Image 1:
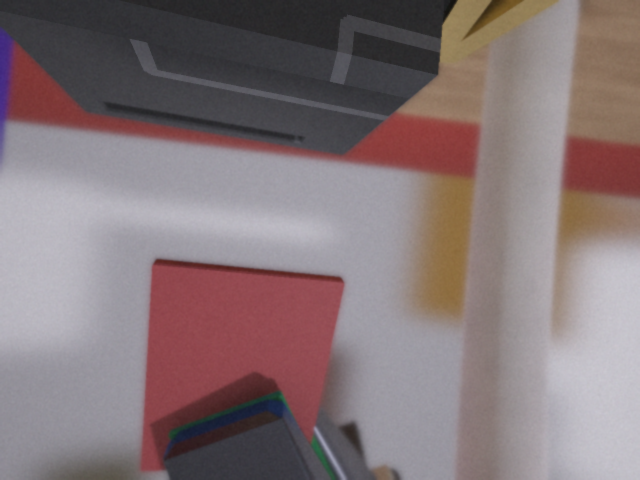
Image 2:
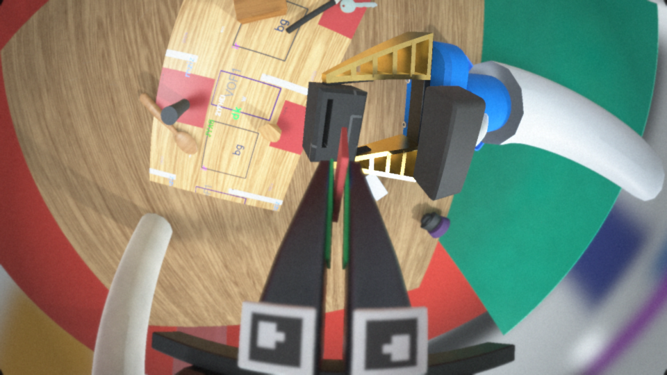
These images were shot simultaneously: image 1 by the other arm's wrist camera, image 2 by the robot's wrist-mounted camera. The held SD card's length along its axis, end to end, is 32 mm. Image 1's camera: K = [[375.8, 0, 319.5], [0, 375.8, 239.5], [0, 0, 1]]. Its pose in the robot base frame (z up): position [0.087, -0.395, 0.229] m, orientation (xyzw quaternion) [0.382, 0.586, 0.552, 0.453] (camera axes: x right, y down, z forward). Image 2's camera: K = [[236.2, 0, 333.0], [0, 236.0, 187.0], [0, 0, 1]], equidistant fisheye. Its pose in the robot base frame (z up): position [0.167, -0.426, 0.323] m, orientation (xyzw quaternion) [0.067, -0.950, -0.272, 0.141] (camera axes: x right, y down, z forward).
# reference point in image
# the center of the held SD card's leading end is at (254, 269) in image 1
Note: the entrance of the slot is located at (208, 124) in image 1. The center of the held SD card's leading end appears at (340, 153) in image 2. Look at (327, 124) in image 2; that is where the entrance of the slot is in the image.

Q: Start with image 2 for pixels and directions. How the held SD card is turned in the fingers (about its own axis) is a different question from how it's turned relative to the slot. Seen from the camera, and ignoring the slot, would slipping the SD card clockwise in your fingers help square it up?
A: No
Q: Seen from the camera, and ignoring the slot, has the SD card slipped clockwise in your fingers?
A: Yes
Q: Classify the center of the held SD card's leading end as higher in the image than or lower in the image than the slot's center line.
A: Lower
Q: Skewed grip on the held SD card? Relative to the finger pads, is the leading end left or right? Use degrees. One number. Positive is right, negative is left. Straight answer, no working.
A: 0
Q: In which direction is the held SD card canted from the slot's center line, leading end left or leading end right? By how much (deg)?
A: Right, 20°
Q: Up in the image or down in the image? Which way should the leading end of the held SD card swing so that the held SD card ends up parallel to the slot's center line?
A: Up
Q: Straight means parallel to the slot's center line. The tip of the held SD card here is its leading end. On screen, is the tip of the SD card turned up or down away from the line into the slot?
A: down
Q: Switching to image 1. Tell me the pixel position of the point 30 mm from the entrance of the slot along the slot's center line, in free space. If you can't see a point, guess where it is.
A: (181, 359)
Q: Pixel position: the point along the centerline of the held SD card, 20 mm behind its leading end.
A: (236, 399)
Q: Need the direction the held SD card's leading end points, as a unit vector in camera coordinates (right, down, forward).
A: [0.18, -0.94, -0.28]
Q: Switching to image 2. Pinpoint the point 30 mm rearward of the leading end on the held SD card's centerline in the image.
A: (339, 189)
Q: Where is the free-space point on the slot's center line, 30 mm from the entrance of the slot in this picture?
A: (350, 148)
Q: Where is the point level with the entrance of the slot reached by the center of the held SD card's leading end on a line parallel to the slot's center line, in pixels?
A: (328, 138)
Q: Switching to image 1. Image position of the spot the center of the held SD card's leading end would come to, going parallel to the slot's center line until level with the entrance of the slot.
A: (268, 131)
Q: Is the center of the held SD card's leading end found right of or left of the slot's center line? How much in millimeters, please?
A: Right, 7.6 mm
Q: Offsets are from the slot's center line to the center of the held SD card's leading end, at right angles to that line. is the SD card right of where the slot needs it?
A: yes
